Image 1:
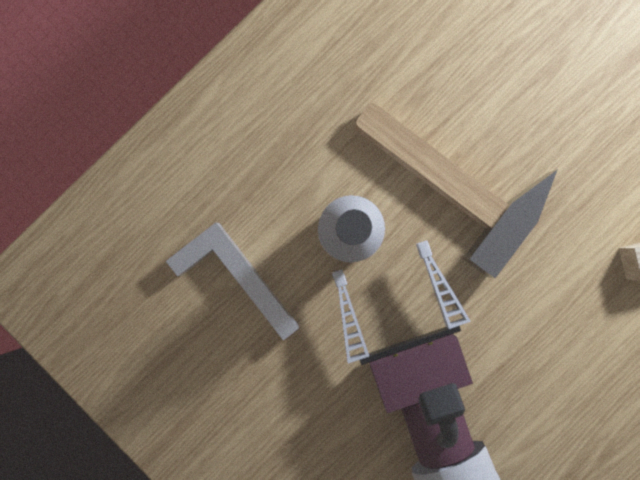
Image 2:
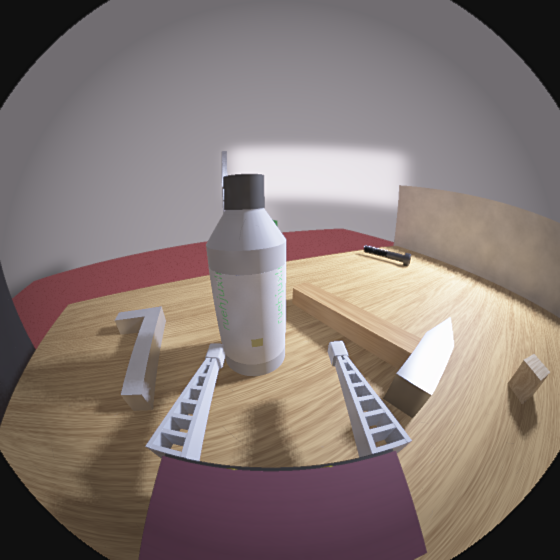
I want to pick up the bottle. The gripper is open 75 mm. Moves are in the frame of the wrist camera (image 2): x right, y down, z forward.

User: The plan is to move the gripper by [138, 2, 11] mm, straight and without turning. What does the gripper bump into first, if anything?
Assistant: The hammer

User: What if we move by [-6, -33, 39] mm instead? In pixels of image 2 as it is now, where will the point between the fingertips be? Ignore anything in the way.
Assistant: [270, 299]

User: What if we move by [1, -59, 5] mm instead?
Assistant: [277, 266]

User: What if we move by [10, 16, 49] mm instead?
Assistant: [288, 348]

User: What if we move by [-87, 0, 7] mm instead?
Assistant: [171, 340]
